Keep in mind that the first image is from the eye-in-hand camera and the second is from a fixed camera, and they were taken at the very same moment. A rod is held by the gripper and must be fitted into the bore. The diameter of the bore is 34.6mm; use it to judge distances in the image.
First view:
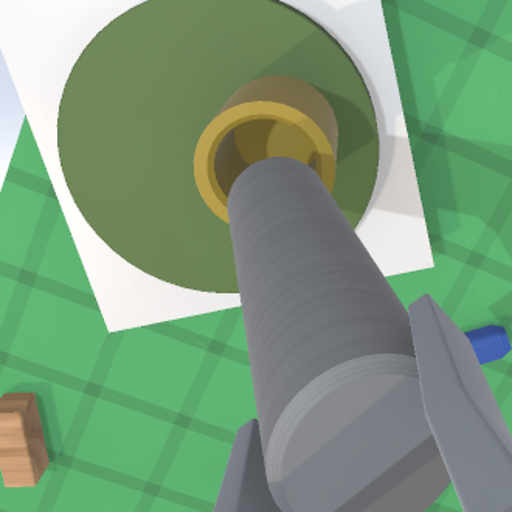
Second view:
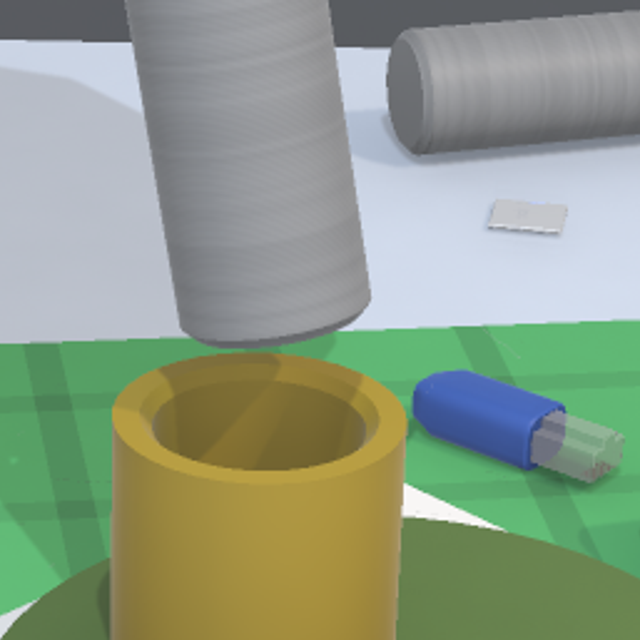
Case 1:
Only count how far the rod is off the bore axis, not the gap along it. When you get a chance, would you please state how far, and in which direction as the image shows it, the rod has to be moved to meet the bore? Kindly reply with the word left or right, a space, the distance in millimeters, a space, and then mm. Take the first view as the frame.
left 7.2 mm
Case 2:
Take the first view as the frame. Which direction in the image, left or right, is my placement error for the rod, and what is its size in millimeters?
Right, 7.2 mm
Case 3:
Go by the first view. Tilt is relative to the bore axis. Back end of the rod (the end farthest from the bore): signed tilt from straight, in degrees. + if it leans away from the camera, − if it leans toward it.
-8°
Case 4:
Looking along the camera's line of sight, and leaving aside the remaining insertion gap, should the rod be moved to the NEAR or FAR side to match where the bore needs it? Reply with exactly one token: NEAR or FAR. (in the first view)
NEAR
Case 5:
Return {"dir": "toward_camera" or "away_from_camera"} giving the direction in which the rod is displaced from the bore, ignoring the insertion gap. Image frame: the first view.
{"dir": "away_from_camera"}
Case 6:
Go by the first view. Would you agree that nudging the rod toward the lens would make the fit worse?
No
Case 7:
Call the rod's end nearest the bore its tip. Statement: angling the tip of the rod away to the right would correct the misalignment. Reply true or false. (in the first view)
true
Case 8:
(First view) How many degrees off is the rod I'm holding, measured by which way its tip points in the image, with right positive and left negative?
-11°
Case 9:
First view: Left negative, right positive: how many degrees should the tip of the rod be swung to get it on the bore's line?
11°
